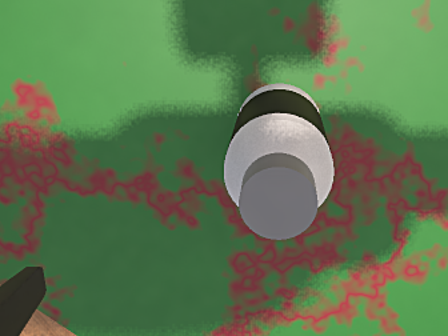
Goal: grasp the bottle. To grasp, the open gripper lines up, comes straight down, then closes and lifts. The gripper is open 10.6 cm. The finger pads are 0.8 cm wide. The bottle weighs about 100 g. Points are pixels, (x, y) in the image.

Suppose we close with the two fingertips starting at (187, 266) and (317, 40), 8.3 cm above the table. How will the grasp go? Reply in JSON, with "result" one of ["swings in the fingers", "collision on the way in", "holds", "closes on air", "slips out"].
{"result": "slips out"}
